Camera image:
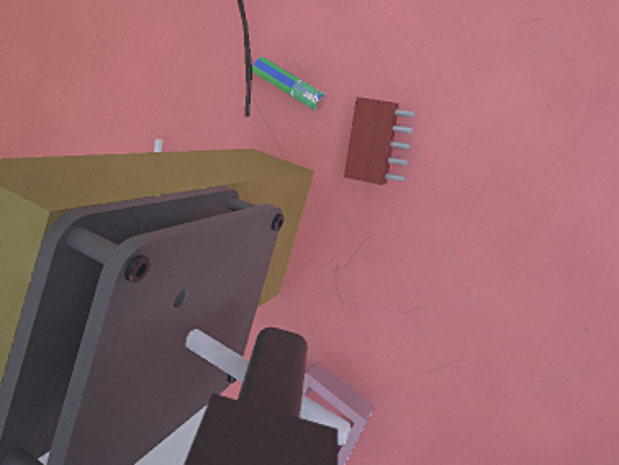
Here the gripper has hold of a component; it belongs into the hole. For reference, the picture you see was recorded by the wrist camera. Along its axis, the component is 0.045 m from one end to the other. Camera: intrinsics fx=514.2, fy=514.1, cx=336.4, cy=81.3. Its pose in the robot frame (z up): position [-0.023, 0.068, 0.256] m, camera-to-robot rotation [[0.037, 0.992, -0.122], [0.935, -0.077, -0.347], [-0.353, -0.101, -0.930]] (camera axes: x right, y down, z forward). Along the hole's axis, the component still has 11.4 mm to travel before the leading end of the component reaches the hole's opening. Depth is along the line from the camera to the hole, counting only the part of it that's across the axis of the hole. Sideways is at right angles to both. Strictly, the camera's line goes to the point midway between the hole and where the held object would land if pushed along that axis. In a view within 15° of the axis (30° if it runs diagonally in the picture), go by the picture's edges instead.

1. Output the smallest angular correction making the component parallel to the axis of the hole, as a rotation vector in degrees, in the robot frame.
[-1, 0, 3]
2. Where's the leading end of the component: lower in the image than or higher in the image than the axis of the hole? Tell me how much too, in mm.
lower, 6.6 mm
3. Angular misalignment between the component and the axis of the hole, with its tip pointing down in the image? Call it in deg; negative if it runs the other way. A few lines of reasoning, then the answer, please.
Tip at x=189, y=336
30 mm back along its center line: x=290, y=400
If it were straight, that would be at x=293, y=393
The difference has a component of 6.9 px down in the image
At about 5.07 px/mm, that's 6.9 / 5.07 = 1.4 mm
Its rear end leans asin(1.4 / 30) = 3° that way, so its tip points up in the image
Answer: -3
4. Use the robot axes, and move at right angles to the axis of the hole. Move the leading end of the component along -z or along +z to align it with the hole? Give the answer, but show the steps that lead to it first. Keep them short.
Move down in the image ≈ -6.6 mm, along [0.81, -0.28, 0.51]
Move farther from the camera ≈ 7.2 mm, along [0.48, -0.17, -0.86]
z: -6.6 × 0.51 + 7.2 × -0.86 = -9.6 mm
Answer: -z
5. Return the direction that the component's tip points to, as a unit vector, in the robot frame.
[-0.37, -0.93, -0.01]
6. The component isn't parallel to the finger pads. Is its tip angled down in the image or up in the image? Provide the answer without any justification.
up
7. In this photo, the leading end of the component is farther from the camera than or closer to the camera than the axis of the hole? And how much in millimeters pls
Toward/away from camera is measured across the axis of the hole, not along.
closer, 7.2 mm
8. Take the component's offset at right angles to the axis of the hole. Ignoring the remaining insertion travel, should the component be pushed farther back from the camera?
Yes.
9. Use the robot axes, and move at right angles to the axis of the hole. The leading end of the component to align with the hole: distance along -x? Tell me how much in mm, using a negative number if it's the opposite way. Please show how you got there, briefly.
Move down in the image ≈ -6.6 mm, along [0.81, -0.28, 0.51]
Move farther from the camera ≈ 7.2 mm, along [0.48, -0.17, -0.86]
x: -6.6 × 0.81 + 7.2 × 0.48 = -1.9 mm
Answer: 1.9
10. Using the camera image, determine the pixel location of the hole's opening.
x=180, y=299
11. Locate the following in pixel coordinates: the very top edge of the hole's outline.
x=185, y=290
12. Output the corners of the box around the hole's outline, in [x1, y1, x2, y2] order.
[174, 290, 187, 307]
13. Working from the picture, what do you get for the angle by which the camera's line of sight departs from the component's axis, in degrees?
65 degrees
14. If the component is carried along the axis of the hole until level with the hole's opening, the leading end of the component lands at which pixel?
x=155, y=317
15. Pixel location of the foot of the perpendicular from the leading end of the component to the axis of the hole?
x=214, y=316
